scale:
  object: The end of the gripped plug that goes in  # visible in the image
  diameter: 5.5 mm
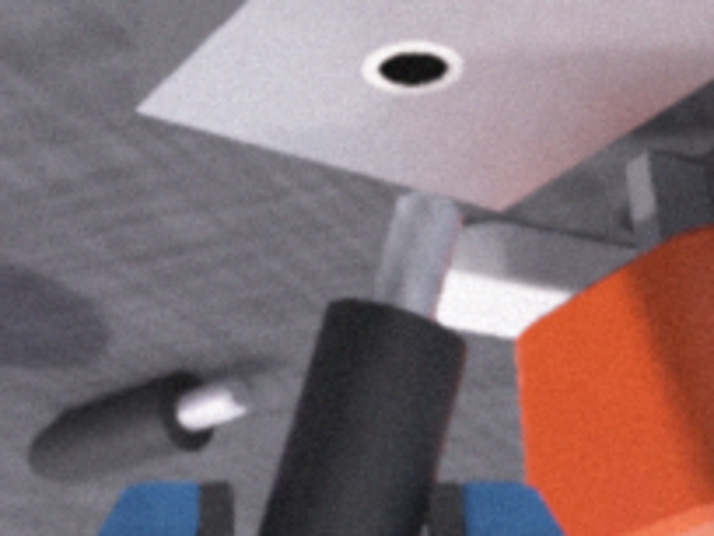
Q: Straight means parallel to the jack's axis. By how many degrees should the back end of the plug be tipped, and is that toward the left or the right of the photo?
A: 18°, toward the right.
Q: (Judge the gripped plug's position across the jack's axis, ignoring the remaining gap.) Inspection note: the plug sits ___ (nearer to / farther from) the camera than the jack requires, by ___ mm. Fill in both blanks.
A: Farther from, 2 mm
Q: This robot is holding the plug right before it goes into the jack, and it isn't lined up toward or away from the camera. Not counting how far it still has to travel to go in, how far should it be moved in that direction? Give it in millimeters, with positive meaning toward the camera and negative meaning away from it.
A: +2 mm
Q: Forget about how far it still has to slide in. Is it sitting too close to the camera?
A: No
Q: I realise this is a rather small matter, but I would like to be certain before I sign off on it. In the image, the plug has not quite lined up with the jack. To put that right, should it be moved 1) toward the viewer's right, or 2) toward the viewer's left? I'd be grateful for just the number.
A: 2
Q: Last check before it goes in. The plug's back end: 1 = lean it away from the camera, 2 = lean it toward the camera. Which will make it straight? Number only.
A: 2
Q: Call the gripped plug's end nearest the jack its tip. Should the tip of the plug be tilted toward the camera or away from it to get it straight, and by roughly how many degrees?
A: Away from the camera, 4°
